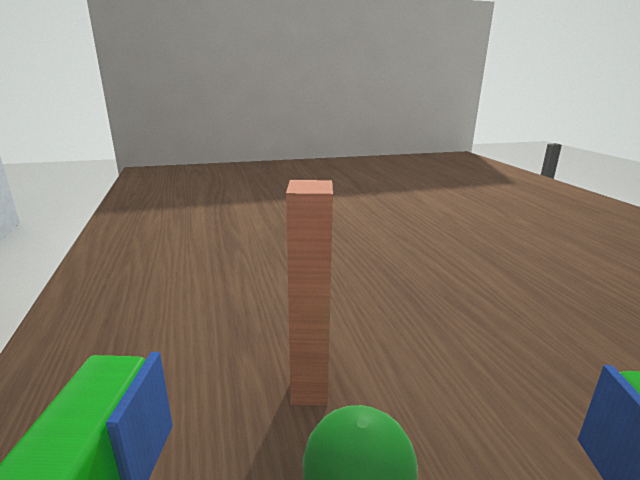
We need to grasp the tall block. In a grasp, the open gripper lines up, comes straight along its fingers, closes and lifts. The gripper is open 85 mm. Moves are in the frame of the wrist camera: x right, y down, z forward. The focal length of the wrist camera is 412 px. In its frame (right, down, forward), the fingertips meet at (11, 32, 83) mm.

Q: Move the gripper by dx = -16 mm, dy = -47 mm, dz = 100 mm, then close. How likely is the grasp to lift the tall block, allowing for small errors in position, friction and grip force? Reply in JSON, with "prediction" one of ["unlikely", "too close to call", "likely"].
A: {"prediction": "too close to call"}

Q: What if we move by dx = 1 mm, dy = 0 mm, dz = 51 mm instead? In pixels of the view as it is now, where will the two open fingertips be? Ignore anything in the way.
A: (229, 333) and (489, 340)
